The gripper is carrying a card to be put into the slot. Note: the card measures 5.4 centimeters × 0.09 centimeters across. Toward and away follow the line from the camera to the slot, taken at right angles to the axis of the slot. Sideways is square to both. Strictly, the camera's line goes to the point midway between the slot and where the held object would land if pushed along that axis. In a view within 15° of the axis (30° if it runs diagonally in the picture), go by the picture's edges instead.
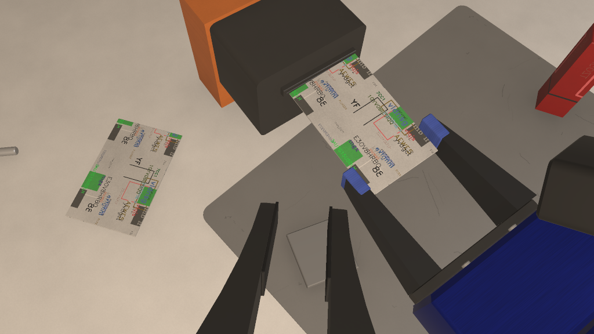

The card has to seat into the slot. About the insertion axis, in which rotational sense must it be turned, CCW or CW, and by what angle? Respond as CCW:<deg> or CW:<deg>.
CW:4

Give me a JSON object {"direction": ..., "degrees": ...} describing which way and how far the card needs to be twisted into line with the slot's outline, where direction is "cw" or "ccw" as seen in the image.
{"direction": "cw", "degrees": 4}

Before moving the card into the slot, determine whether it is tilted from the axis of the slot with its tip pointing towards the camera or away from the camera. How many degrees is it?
5° towards

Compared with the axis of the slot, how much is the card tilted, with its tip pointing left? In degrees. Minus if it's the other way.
-3

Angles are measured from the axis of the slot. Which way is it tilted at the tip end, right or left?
right

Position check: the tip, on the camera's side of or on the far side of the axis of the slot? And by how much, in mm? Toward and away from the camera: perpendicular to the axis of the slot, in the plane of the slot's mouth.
0.8 mm to the far side
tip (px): [322, 73]
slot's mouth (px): [320, 73]
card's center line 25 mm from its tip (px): [345, 100]
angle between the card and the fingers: 4°
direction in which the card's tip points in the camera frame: [-0.58, -0.77, 0.27]
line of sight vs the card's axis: 68°
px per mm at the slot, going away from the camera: 0.7
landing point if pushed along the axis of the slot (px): [322, 72]
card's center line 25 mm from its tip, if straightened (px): [345, 98]
